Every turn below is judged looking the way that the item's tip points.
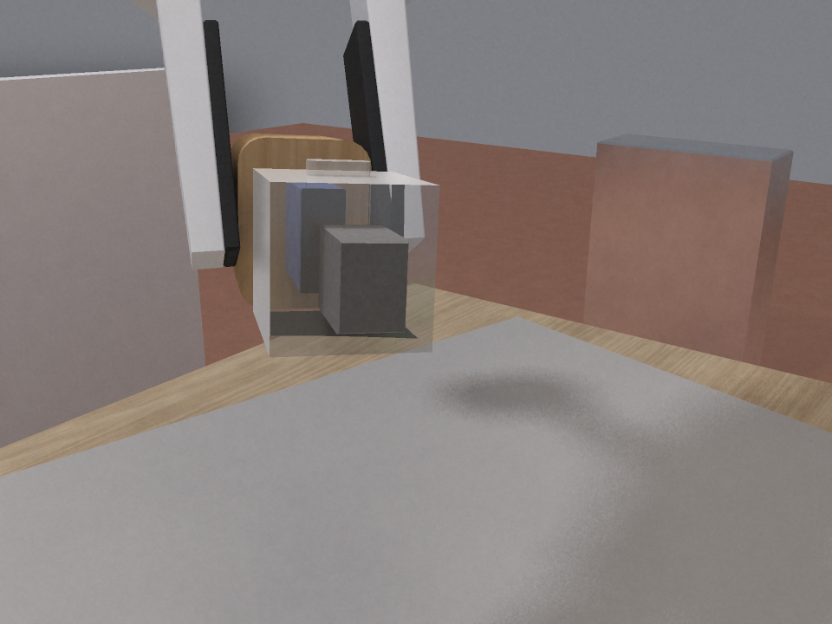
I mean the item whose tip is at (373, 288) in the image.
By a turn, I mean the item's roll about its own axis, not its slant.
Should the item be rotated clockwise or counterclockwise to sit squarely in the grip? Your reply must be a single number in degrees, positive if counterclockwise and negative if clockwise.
-4
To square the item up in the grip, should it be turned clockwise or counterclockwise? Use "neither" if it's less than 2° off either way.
Clockwise
